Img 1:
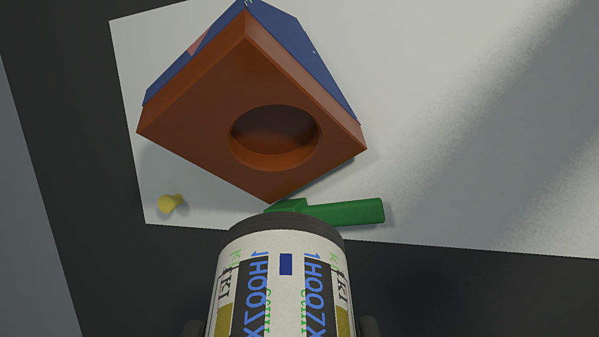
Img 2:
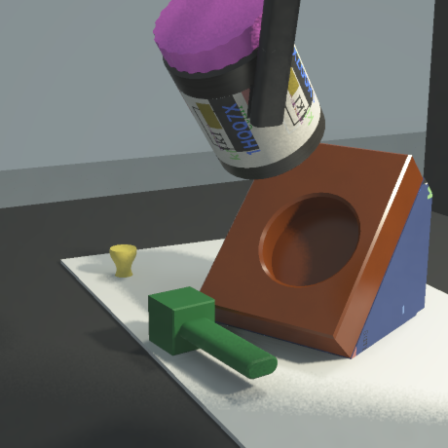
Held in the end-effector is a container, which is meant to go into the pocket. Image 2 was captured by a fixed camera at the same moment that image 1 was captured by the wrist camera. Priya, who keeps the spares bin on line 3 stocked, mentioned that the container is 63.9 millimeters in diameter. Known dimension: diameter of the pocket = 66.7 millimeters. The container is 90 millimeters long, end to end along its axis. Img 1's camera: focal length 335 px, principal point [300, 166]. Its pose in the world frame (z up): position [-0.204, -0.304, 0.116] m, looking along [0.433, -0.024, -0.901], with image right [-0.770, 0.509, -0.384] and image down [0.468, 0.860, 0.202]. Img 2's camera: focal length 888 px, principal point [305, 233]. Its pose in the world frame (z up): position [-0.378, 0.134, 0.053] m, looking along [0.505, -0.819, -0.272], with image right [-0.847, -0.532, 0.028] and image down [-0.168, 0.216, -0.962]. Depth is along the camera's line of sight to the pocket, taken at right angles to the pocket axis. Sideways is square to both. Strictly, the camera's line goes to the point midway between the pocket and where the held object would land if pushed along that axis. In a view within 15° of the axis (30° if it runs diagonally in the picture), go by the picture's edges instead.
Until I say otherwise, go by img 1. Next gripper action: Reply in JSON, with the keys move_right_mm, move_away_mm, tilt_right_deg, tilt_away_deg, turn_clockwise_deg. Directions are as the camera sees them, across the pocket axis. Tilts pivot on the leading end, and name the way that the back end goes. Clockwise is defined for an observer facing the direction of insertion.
{"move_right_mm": 0.6, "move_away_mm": 16.8, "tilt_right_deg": 5, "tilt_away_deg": 6, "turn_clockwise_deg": 0}
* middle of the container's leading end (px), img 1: [283, 246]
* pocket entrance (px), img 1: [275, 141]
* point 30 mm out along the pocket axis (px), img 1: [277, 173]
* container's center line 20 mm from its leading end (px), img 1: [282, 282]
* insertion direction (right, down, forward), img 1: [-0.11, -0.77, 0.63]
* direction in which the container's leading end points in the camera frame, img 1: [-0.02, -0.70, 0.72]
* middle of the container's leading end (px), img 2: [272, 139]
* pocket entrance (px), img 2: [308, 238]
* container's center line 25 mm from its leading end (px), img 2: [256, 107]
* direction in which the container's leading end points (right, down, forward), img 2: [0.31, 0.61, 0.72]
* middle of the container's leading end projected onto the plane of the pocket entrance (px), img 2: [329, 223]
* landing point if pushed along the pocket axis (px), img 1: [273, 125]

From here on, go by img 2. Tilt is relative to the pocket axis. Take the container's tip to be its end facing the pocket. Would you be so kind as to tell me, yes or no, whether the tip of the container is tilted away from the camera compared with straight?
No

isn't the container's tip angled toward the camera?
yes
